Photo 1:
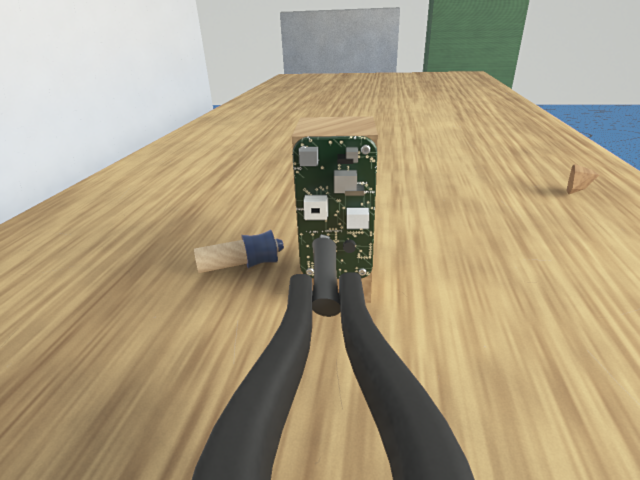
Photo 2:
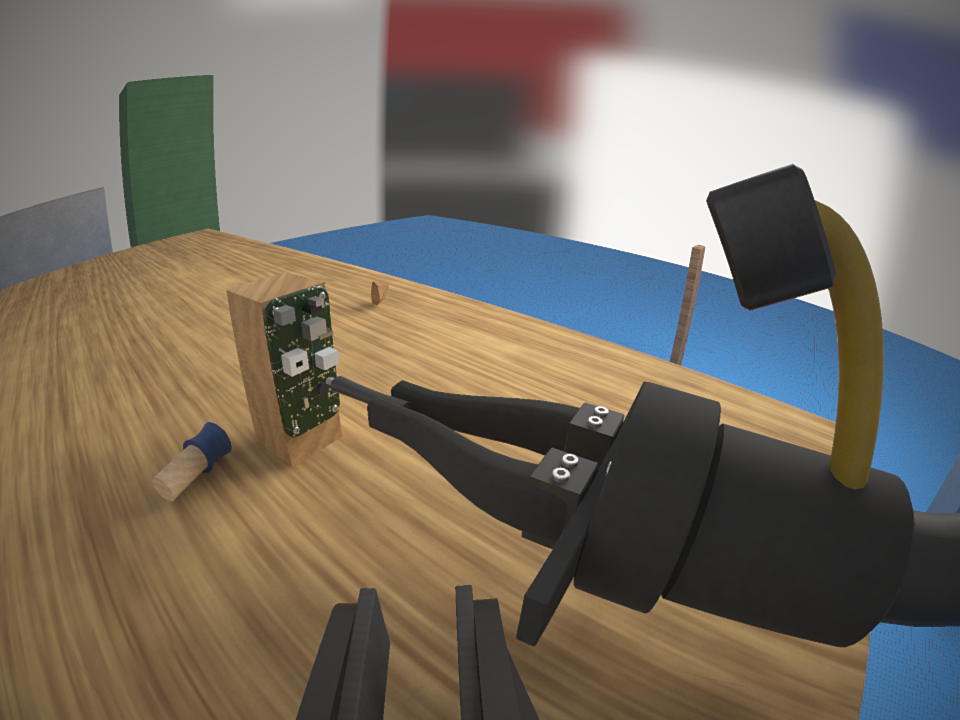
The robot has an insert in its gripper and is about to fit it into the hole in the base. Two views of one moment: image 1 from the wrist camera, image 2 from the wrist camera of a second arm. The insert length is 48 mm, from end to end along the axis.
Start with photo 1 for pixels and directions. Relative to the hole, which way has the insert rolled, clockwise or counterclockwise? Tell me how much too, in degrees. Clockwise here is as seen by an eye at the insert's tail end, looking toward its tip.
Unclear from this view: somewhere between 46.0 degrees clockwise and 15.0 degrees clockwise. I'd look again from closer, or from another side.
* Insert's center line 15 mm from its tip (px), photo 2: (351, 389)
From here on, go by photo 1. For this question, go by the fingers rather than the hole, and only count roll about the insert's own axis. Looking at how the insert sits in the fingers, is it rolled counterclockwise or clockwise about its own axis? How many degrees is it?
Hard to tell from this view: probably between 39.0 degrees clockwise and 8.0 degrees clockwise. A closer look or another angle would help.
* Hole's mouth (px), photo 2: (299, 364)
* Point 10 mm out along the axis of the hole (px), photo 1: (313, 220)
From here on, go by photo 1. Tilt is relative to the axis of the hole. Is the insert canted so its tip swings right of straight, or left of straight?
Left
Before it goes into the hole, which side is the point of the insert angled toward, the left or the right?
It's angled toward the left.
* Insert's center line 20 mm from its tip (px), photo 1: (324, 262)
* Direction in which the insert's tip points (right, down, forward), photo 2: [-0.87, -0.26, 0.43]
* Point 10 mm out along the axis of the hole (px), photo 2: (311, 369)
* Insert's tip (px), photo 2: (328, 380)
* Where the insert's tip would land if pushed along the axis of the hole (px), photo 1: (325, 220)
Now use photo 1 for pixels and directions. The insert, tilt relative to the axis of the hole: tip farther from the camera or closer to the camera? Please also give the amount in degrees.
0.5 degrees farther
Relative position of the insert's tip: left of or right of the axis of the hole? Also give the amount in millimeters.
5.5 mm right
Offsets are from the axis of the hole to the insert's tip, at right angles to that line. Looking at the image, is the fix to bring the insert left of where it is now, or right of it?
The fix is to bring it left.
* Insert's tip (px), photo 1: (324, 237)
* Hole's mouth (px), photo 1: (315, 210)
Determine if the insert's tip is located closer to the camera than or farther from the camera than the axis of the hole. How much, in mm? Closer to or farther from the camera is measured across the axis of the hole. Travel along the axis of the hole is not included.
4.6 mm farther
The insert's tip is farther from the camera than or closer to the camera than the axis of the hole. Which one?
Farther
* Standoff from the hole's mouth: 16.6 mm
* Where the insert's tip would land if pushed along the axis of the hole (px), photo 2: (308, 370)
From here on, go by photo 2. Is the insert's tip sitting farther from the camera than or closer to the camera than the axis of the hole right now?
Farther
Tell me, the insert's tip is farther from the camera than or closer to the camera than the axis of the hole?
Farther
